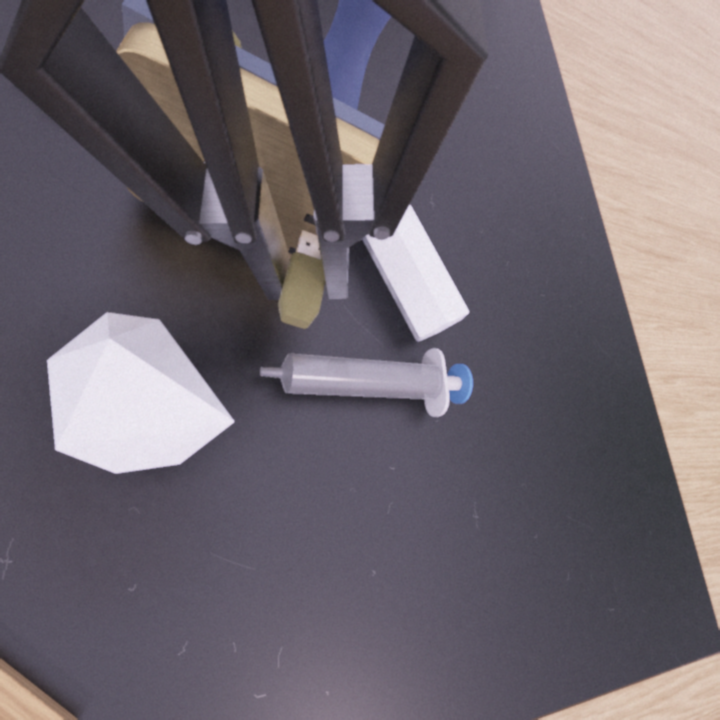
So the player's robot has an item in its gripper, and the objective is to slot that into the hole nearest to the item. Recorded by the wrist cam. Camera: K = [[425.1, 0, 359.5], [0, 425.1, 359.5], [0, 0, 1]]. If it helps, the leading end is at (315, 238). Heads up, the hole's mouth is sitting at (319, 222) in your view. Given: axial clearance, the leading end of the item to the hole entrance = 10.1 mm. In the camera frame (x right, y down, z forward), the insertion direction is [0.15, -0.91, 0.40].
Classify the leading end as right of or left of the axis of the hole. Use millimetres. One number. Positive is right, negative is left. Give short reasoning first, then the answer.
Leading end at (315, 238), hole at (319, 222)
Gap along the axis ≈ 10.1 mm
Pushed straight in, it lands at (320, 219)
Its miss has a component of 0.2 px right
Scale that way ≈ 2.41 px/mm
Offset = 0.2 / 2.41 = 0.1 mm
So: 0.1

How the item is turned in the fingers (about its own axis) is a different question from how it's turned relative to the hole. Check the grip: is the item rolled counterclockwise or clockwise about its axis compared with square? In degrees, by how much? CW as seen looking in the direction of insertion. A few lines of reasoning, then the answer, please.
Across its leading end, its midline runs from (301, 233) to (329, 243)
Square in the fingers, that would run from (301, 236) to (329, 239)
So it's rolled about 23° clockwise
So: Clockwise, 23°

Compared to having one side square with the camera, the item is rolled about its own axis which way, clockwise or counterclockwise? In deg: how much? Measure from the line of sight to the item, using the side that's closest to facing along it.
Clockwise, 8°
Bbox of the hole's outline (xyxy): [303, 213, 334, 231]
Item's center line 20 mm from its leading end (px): (305, 278)
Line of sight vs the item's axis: 52°
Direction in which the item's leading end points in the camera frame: [0.15, -0.91, 0.40]
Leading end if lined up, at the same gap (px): (314, 241)
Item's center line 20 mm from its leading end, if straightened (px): (305, 278)
